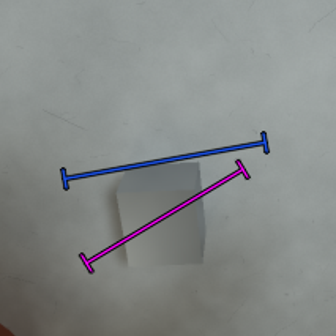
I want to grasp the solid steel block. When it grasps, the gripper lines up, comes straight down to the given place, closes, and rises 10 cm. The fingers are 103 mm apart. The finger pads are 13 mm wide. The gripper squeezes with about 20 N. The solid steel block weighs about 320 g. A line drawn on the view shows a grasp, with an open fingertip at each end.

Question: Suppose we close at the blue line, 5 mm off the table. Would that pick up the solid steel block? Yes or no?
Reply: No
